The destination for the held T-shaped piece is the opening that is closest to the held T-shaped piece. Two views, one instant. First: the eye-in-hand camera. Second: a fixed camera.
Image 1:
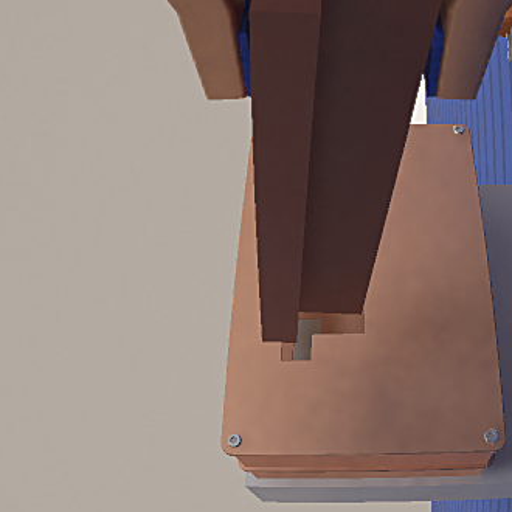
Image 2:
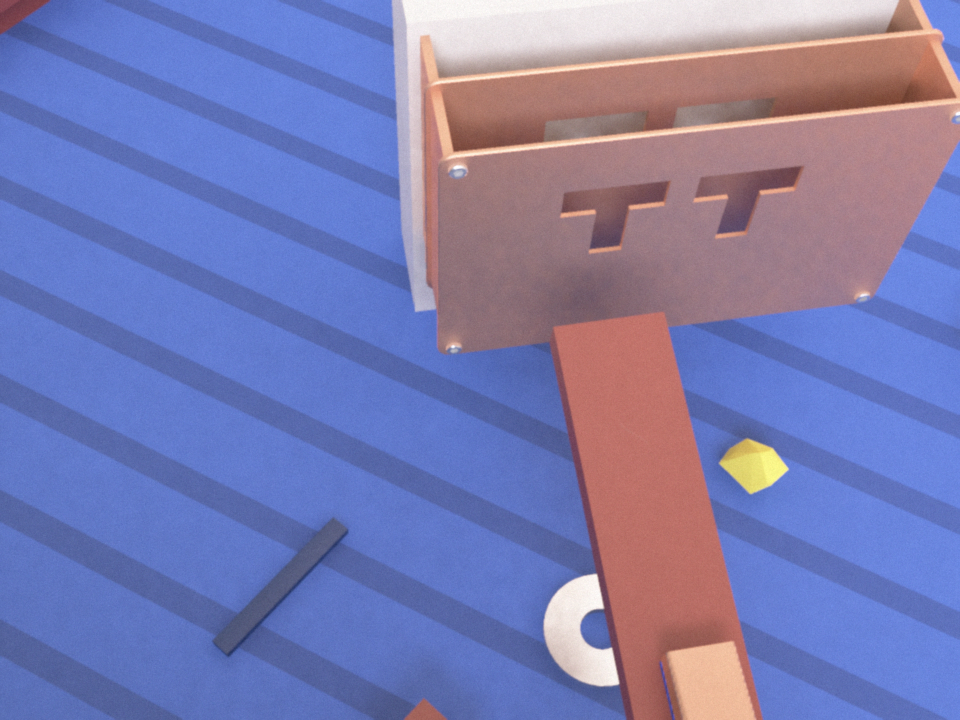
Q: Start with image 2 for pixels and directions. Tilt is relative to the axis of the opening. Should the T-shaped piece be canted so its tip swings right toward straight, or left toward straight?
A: Left
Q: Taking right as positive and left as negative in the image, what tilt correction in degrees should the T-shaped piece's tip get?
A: -2°
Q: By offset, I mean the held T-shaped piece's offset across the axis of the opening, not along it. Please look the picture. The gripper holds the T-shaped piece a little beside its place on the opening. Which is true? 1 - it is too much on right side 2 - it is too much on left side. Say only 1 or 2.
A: 2
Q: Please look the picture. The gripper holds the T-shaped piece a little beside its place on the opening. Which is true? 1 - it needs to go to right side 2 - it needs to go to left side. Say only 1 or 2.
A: 1
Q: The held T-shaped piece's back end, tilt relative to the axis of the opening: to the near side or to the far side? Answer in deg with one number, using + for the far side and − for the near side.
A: 9
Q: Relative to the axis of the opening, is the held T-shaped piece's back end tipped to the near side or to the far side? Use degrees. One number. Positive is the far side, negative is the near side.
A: 9
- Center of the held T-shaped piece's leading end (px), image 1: (313, 299)
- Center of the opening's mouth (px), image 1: (323, 322)
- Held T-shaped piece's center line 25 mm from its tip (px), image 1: (317, 258)
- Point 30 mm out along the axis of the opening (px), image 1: (314, 285)
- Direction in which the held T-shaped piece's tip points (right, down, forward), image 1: [-0.09, 0.40, 0.91]
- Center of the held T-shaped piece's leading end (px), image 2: (600, 340)
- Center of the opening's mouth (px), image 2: (611, 220)
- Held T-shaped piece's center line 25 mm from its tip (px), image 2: (618, 421)
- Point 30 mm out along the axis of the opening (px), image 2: (633, 300)
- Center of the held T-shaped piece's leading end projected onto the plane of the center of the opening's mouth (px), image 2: (571, 227)
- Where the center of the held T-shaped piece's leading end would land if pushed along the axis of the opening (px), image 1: (325, 350)
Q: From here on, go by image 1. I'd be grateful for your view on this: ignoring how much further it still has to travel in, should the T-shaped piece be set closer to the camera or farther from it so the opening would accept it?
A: farther
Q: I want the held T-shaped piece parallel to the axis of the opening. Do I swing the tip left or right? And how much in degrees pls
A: Right, 9°
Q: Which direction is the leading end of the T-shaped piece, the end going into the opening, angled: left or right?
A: left
